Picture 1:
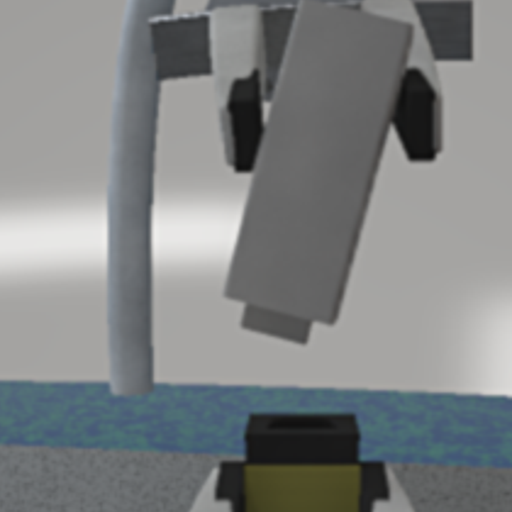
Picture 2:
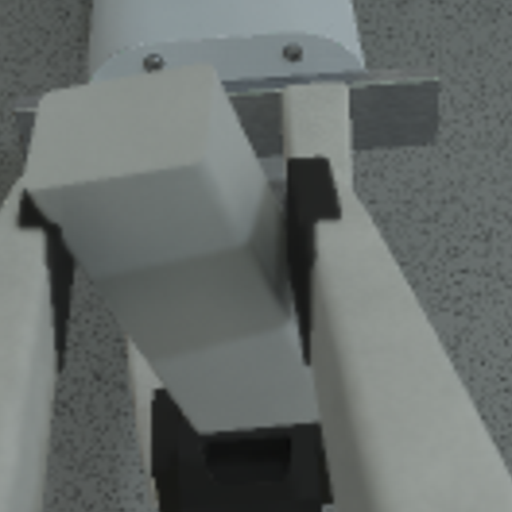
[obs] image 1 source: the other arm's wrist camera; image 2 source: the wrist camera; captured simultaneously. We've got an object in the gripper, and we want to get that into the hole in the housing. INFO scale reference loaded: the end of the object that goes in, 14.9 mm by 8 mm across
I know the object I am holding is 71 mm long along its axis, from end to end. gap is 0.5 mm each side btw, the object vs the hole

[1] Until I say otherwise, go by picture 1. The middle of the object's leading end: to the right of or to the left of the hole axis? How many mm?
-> 5.9 mm left

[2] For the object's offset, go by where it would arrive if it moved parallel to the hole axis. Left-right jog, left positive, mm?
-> -5.9 mm

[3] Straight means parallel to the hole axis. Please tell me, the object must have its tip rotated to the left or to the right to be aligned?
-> To the right.

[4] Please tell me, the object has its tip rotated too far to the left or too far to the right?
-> Too far to the left.

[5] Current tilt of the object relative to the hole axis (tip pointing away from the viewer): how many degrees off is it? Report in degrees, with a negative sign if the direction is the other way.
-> -0.1
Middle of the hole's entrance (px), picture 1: (302, 423)
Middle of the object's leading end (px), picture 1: (275, 334)
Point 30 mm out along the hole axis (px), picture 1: (302, 288)
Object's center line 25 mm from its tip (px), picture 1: (304, 222)
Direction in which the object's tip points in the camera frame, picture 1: [-0.25, 0.92, 0.29]
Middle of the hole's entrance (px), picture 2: (247, 459)
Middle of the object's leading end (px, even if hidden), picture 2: (277, 399)
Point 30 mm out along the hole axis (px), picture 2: (238, 370)
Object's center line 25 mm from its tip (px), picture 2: (231, 320)
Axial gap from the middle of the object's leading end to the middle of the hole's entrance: 19.9 mm
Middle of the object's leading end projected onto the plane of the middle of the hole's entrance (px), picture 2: (280, 456)
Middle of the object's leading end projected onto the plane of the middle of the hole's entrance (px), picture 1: (275, 423)
